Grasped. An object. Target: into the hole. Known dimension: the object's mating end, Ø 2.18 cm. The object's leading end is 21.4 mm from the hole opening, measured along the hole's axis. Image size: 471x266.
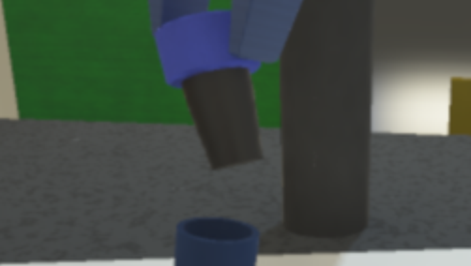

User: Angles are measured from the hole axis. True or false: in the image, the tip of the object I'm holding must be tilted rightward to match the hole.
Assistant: False
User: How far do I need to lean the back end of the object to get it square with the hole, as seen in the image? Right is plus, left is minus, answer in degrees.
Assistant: 19°
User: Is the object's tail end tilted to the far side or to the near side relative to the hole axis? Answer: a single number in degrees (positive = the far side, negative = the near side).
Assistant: 16
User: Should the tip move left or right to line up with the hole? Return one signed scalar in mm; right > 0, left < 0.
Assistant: -4
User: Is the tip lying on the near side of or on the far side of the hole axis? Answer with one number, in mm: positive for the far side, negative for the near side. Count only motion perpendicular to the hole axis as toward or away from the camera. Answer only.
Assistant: 4
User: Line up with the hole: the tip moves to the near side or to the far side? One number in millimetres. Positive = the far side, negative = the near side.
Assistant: -4
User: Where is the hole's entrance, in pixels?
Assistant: (218, 229)
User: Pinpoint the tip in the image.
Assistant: (237, 164)
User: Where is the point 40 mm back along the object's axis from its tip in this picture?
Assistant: (206, 42)
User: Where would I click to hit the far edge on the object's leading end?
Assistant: (239, 165)
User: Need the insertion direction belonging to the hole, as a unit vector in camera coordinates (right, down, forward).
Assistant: [-0.15, 0.94, 0.30]
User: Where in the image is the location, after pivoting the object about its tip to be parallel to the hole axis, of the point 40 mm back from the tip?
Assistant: (249, 38)
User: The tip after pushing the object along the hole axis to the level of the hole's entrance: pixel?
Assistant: (231, 226)
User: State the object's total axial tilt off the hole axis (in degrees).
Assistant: 25°
